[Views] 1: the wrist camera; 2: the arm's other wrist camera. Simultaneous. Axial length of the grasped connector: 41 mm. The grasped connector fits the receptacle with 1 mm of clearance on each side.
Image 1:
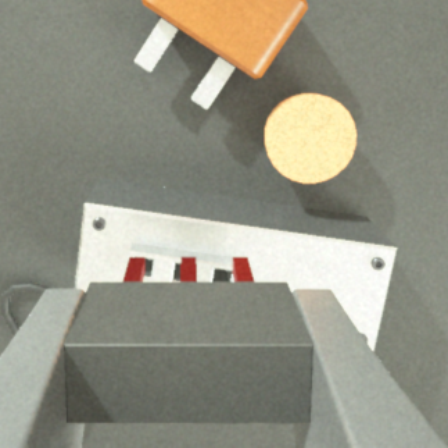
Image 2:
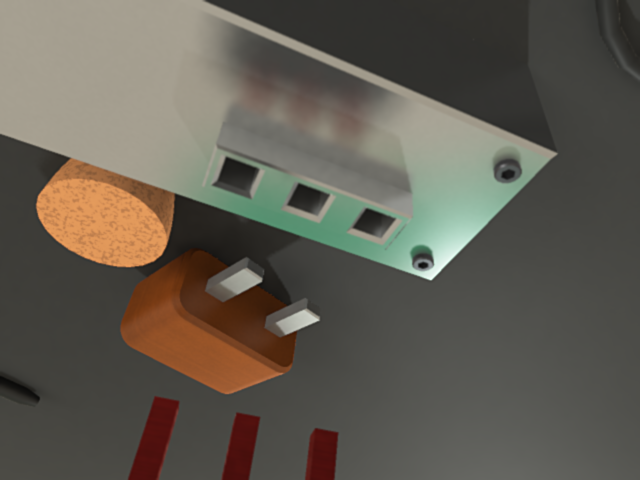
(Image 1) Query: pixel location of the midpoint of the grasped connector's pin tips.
(188, 263)
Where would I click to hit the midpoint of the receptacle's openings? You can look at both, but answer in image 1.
(182, 274)
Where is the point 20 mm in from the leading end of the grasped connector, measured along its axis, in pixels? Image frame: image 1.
(188, 309)
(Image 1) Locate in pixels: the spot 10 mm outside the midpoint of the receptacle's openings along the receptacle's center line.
(181, 291)
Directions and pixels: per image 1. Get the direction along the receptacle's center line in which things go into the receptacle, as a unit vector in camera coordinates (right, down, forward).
[0.01, -0.15, 0.99]
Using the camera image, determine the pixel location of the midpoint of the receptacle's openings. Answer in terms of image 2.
(307, 203)
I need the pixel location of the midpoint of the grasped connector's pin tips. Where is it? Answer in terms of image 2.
(246, 418)
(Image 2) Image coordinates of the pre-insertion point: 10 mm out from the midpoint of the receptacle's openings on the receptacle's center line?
(300, 249)
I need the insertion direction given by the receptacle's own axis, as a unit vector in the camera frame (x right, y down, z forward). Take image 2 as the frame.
[0.09, -0.74, 0.66]
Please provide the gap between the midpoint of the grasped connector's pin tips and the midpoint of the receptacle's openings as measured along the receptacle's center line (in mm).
29.8
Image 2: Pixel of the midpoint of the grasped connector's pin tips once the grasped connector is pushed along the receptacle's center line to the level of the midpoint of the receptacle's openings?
(275, 265)
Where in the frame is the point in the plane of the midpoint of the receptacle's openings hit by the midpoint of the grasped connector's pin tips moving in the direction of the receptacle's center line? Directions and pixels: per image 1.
(189, 217)
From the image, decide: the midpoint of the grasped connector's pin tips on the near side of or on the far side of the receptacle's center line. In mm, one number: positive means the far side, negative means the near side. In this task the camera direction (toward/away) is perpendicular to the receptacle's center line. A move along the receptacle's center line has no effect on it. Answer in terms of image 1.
-17.9
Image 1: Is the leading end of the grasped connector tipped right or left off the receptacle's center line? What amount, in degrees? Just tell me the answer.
0.6° left
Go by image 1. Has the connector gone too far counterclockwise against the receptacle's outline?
Yes
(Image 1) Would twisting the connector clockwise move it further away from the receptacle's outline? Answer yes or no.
No
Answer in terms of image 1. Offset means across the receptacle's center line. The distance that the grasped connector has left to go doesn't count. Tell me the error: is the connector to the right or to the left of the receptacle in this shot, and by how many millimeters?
To the right, 1.5 millimeters
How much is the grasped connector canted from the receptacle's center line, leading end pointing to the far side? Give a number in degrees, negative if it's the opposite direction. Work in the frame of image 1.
+1.3
